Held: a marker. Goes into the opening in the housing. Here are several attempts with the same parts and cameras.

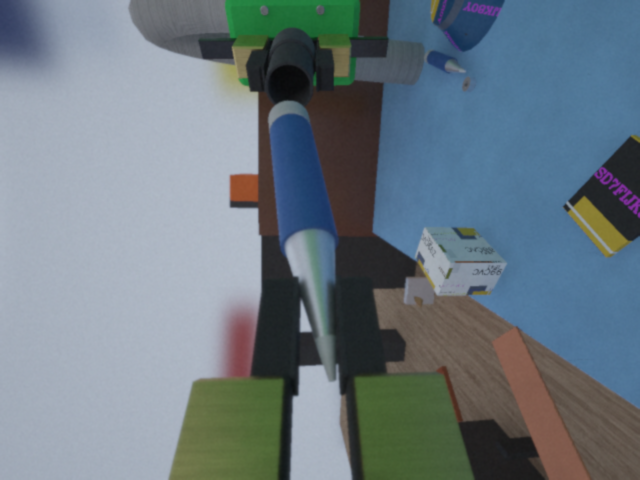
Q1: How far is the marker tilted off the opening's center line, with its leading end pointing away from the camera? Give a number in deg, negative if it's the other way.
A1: -4
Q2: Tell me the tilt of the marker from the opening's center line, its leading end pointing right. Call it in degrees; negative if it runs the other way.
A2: -8

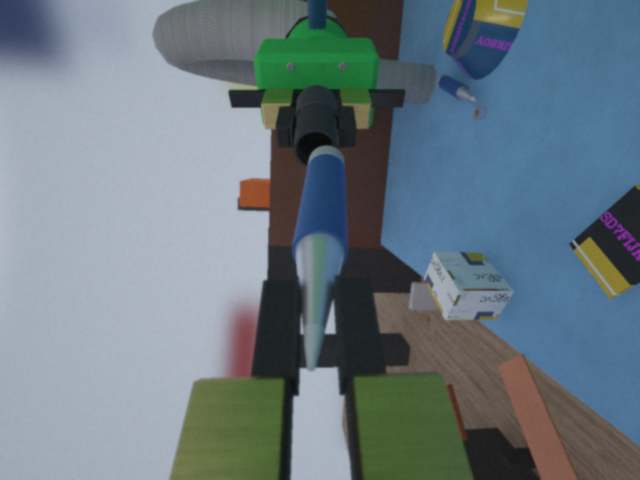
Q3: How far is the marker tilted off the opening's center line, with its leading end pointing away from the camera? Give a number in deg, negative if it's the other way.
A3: 10
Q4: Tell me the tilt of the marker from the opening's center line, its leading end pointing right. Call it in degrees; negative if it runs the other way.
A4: 3

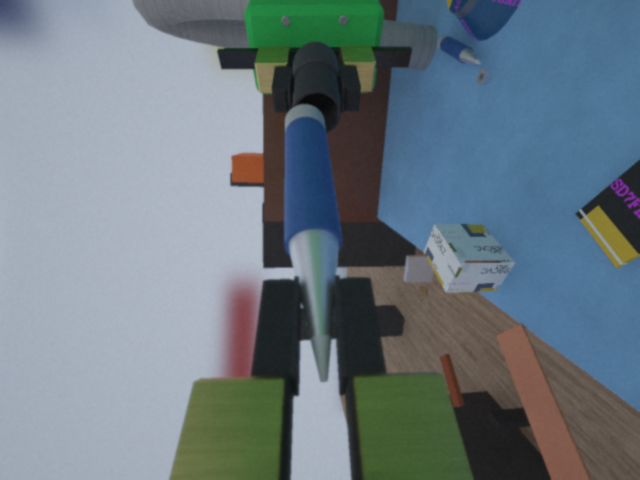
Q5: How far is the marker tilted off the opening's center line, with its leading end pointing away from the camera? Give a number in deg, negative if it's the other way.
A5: 0
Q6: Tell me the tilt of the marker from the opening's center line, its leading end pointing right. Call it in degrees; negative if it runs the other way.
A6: -3

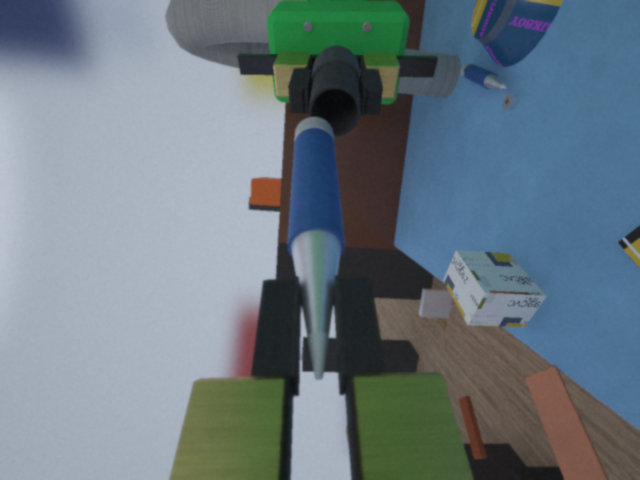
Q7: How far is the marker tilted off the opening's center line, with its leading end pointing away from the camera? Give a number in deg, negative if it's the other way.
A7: 0
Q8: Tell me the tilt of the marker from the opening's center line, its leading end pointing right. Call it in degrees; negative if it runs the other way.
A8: -4

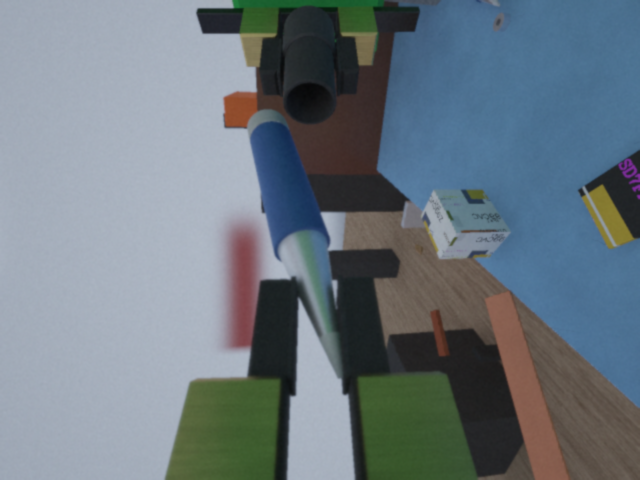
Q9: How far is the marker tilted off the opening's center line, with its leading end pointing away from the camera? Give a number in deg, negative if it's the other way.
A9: 13
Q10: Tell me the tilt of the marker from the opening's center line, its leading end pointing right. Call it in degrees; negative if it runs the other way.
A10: -12

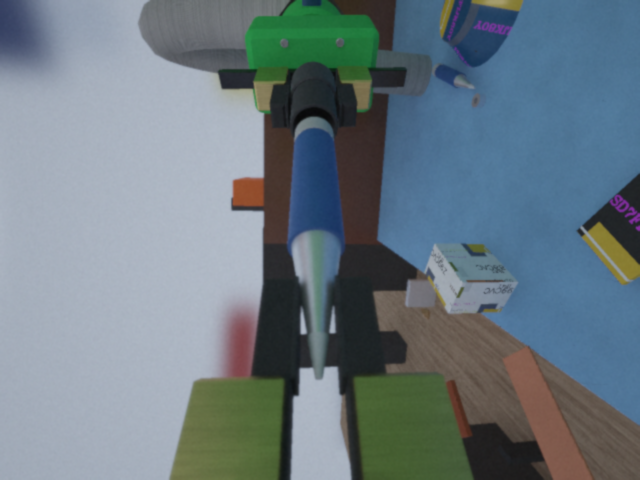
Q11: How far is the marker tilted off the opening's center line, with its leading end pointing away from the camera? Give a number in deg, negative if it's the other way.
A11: 0
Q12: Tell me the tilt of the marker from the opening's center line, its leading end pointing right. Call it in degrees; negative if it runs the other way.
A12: 0

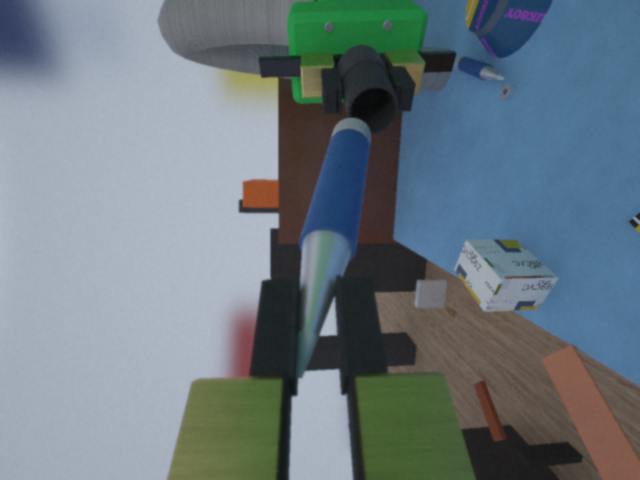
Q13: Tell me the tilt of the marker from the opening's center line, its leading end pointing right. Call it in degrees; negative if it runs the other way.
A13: 11

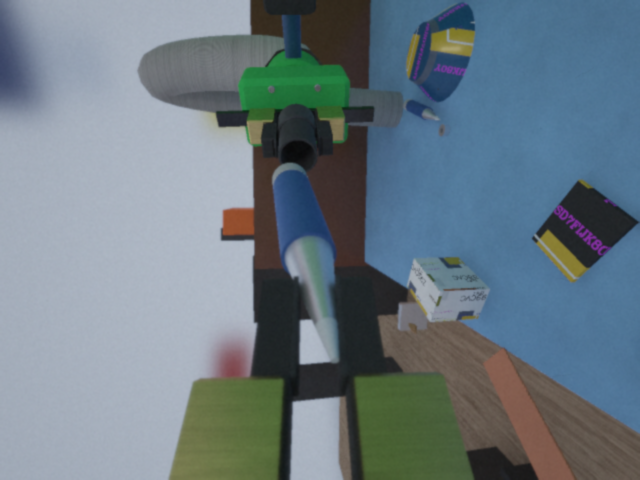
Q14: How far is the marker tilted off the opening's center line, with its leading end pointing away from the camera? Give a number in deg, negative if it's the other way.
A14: 11
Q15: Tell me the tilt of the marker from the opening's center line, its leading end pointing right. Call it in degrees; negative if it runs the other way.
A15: -5
